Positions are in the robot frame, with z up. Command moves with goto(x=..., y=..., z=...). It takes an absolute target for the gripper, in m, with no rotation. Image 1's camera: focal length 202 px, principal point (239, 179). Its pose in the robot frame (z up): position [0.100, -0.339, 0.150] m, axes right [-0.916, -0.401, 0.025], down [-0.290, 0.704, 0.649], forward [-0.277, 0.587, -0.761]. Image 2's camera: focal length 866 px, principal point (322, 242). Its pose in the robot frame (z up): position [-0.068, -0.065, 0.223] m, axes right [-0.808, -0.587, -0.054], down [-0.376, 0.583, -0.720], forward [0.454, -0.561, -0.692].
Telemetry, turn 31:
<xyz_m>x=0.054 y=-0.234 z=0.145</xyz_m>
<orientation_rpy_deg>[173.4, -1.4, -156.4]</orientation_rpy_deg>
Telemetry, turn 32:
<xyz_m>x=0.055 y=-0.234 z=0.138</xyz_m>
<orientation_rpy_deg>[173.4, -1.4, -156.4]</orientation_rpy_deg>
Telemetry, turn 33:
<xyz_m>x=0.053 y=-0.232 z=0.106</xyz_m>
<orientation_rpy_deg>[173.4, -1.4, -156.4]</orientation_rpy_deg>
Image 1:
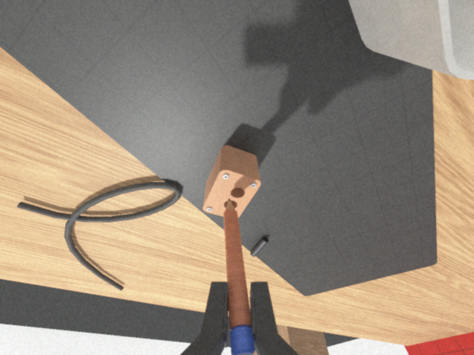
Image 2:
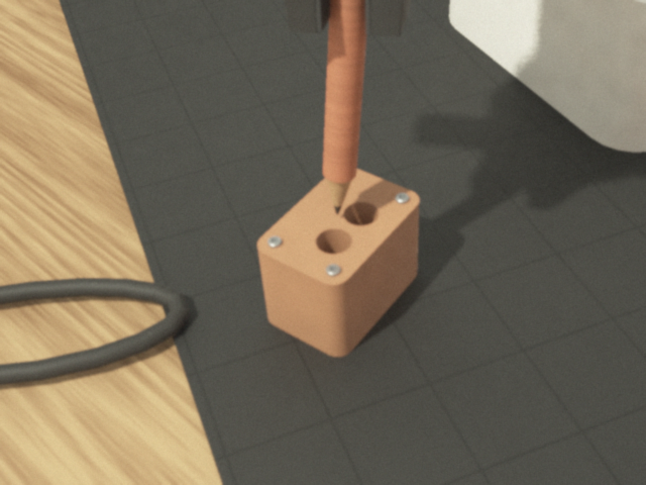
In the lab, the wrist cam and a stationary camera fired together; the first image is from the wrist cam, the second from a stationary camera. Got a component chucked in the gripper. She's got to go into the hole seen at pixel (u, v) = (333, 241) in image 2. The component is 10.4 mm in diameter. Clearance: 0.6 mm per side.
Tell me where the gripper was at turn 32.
x=0.055 y=-0.234 z=0.138
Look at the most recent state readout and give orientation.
[173.4, -1.4, -156.4]
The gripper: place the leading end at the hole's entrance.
goto(x=0.048, y=-0.223, z=0.103)
